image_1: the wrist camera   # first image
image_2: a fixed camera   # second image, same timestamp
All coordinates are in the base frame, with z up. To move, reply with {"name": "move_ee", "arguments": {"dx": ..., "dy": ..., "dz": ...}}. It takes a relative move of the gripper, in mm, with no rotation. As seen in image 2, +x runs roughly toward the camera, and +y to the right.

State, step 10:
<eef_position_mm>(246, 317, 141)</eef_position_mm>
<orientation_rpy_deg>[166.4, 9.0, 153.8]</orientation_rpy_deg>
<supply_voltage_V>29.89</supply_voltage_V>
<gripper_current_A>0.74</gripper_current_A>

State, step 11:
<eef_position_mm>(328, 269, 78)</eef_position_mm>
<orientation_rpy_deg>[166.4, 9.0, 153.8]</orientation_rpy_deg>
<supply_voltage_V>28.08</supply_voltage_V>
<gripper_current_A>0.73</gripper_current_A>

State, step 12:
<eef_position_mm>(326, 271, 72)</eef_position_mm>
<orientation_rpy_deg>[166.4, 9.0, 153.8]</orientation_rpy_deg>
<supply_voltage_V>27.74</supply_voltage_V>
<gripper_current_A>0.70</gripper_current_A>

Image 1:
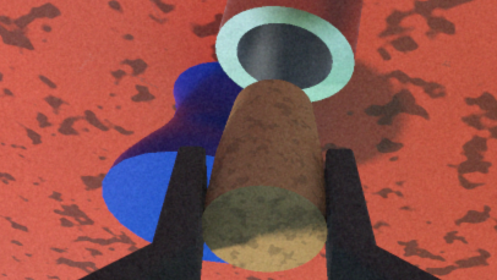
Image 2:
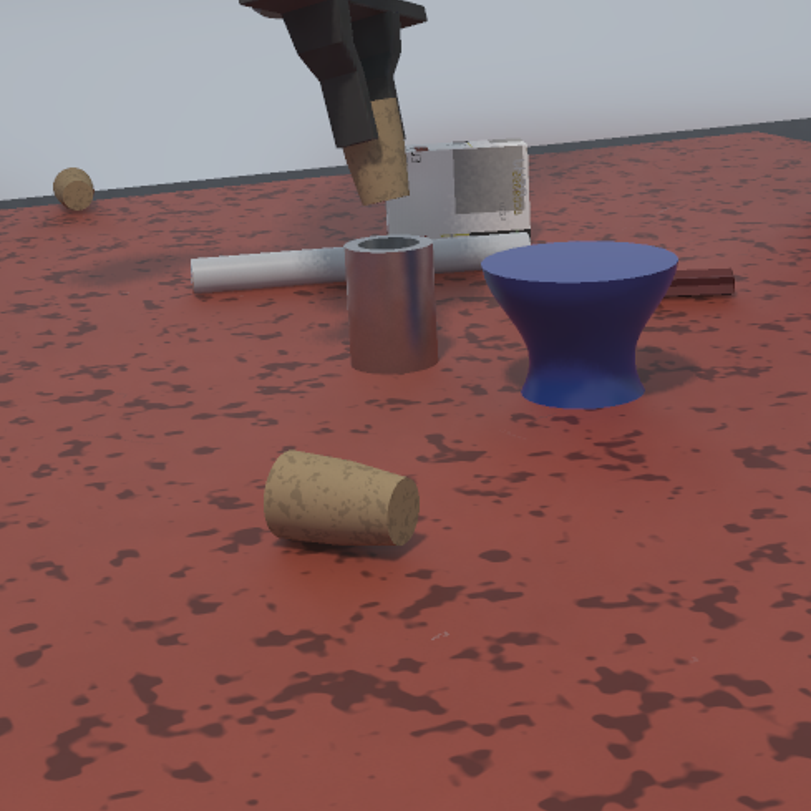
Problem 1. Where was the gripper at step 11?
(328, 269, 78)
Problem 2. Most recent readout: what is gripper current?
0.70 A
